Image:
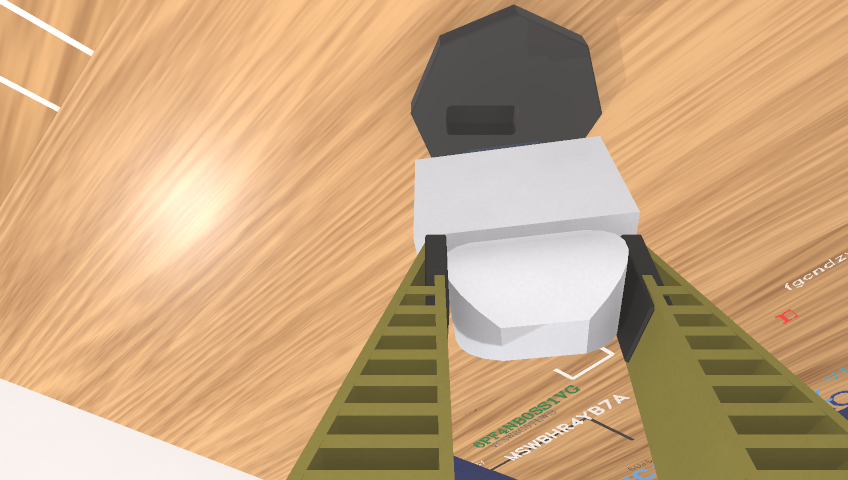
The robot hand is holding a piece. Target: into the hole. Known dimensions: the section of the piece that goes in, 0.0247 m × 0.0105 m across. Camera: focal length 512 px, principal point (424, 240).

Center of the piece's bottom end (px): (504, 159)
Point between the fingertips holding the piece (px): (527, 263)
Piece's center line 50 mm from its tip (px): (528, 267)
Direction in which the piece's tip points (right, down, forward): [0.00, -0.65, 0.76]
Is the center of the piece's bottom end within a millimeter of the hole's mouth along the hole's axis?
No
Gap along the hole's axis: 29.1 mm
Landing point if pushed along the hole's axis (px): (494, 116)
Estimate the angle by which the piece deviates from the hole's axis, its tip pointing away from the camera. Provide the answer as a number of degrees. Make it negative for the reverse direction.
0
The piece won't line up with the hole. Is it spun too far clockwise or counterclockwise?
It's spun 9° too far counterclockwise.
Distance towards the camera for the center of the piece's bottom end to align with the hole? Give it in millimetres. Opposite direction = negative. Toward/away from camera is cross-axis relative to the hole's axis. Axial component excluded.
-0.3
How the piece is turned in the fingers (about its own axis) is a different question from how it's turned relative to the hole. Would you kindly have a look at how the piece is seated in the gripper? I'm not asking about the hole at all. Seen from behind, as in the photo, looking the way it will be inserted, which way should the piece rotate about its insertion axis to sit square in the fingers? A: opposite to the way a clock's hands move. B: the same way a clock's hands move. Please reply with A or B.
B
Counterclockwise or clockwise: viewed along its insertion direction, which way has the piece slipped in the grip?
It has slipped counterclockwise in the grip.
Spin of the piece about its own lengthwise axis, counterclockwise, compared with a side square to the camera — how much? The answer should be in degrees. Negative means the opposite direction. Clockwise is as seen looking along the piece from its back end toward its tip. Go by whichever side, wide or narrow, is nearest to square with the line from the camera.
-8
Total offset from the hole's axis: 4.7 mm
